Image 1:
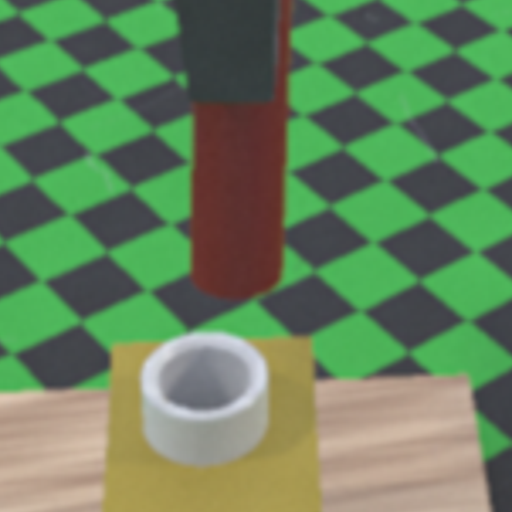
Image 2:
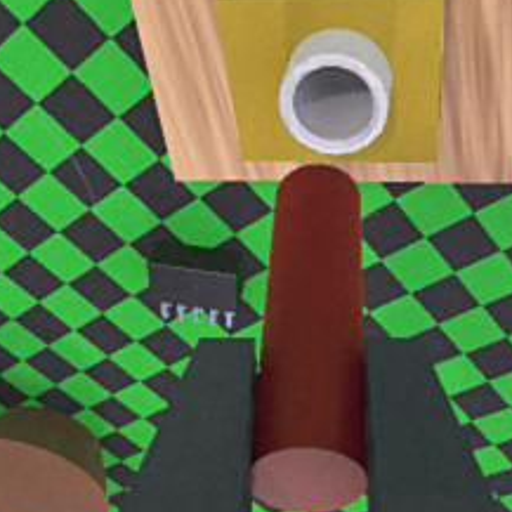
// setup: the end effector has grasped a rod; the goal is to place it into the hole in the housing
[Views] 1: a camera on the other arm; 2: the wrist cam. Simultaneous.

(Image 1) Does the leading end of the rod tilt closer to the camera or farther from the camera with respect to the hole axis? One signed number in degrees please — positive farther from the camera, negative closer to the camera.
-6
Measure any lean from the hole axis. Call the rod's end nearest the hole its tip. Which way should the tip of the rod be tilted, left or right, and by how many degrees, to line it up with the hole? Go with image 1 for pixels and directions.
Right, 2 degrees
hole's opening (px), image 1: (204, 373)
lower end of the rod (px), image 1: (236, 272)
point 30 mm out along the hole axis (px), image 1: (200, 214)
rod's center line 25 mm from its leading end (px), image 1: (240, 120)
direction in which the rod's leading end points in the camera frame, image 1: [-0.06, 0.91, 0.42]
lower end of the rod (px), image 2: (318, 200)
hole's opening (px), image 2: (332, 107)
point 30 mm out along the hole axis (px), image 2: (307, 214)
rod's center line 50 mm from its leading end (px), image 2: (307, 469)
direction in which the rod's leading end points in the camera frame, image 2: [0.03, -0.74, 0.67]
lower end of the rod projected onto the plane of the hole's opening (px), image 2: (333, 133)
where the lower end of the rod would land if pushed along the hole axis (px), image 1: (238, 373)
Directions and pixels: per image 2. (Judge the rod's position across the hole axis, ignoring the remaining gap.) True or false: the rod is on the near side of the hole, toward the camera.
False
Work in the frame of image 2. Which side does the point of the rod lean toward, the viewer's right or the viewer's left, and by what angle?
The viewer's left, 6°
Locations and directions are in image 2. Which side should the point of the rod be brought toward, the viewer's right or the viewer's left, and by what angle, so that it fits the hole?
The viewer's right, 6°
